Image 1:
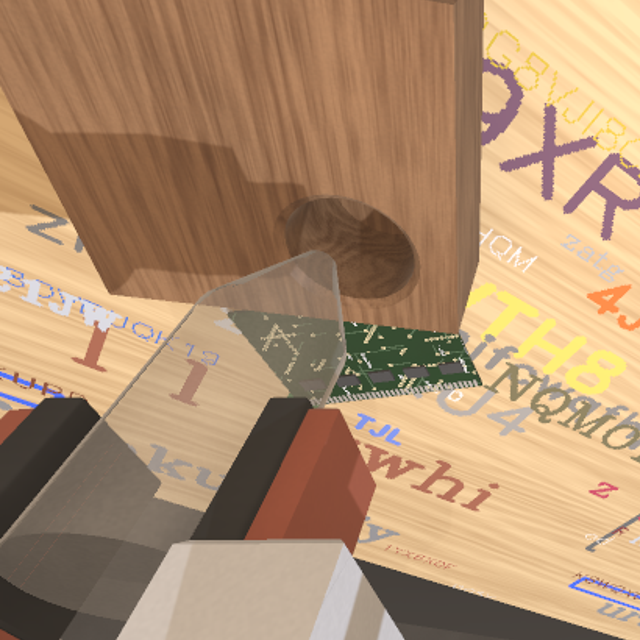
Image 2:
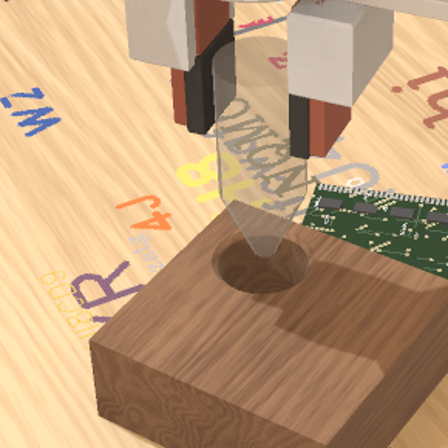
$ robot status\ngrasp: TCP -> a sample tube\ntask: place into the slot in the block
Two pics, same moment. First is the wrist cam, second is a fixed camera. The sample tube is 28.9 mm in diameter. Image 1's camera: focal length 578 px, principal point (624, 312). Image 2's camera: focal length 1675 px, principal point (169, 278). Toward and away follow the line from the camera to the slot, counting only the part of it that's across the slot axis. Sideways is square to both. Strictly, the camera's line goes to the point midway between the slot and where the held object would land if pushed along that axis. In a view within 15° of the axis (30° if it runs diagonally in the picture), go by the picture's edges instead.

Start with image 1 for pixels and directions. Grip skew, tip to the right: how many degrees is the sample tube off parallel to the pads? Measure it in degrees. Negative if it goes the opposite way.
0
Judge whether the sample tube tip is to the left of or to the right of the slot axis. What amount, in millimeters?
4.6 mm left
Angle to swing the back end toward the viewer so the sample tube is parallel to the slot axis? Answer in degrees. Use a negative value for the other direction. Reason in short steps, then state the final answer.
If it were straight, the sample tube would be seen about 44° from end-on
It's seen about 44° from end-on
Its back end leans 44 - 44 = 0°
So: 0
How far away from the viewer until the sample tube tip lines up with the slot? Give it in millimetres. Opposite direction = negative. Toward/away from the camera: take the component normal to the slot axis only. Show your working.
Image 1: tip at (320, 262), slot at (348, 256)
Image 2: tip at (264, 250), slot at (263, 259)
Let g be the gap along the axis, d the offset away from image 1's camera, and s the offset to the right in image 1
s ≈ -4.6 mm
In image 1 it looks 4.3 mm out along the axis: 0.67 g + 0.74 d + 0.02 s = 4.3
In image 2 it looks 0.7 mm across the axis (right is positive): 0.9 d - 0.45 s = 0.7
Solving: g = 8.2 mm, d = -1.5 mm
So: 1.5
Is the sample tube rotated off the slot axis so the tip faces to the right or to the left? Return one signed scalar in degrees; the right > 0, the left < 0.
0
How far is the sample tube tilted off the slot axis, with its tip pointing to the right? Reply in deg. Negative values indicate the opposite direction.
0
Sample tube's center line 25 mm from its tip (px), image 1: (274, 335)
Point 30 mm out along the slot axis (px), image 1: (300, 338)
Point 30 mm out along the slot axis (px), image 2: (260, 190)
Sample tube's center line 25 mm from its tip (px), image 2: (262, 191)
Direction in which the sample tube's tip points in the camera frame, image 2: [0.06, 0.76, 0.64]
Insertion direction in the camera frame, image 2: [0.06, 0.76, 0.65]
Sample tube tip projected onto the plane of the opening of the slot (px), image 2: (265, 268)
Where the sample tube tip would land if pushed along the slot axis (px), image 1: (332, 242)
